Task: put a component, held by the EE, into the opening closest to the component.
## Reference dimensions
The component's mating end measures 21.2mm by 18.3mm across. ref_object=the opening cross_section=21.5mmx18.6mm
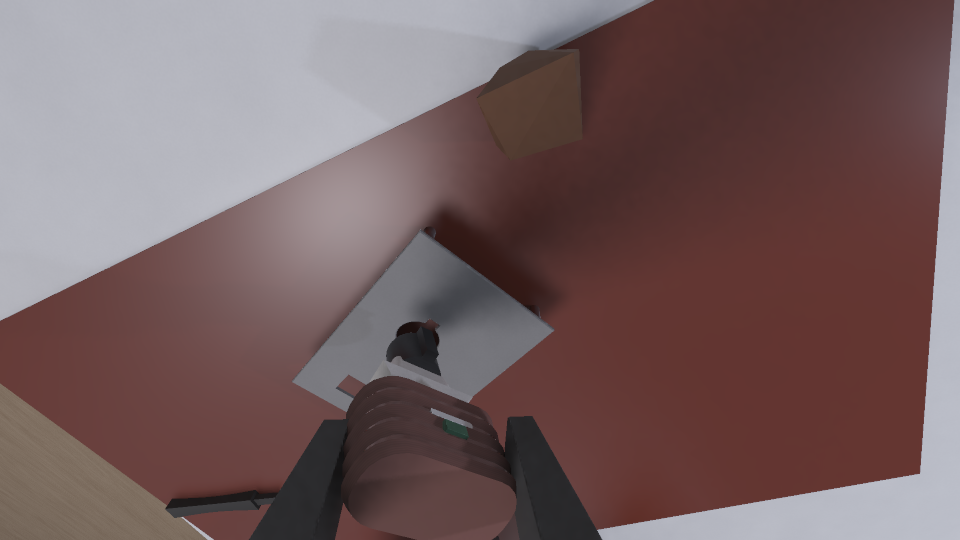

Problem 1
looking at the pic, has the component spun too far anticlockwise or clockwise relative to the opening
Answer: anticlockwise

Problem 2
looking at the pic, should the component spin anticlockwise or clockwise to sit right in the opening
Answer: clockwise

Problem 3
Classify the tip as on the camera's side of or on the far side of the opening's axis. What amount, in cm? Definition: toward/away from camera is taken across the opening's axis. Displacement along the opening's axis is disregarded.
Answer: Camera's side, 0.59 cm

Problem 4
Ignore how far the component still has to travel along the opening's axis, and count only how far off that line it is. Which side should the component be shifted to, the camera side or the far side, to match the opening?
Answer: The far side, 5.9 mm.

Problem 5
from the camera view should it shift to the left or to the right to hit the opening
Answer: to the right

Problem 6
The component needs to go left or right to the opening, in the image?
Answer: Right

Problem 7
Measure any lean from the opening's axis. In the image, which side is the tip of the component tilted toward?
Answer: Left

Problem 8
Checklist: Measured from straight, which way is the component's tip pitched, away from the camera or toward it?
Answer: The tip is pitched 15.5° away from the camera.

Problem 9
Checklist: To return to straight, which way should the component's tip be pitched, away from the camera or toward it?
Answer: The tip should be pitched 15.5° toward the camera.
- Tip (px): (410, 352)
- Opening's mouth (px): (417, 339)
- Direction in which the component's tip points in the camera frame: [-0.24, -0.34, 0.91]
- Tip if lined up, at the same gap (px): (410, 364)
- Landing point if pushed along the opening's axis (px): (417, 328)
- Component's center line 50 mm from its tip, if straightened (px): (375, 471)
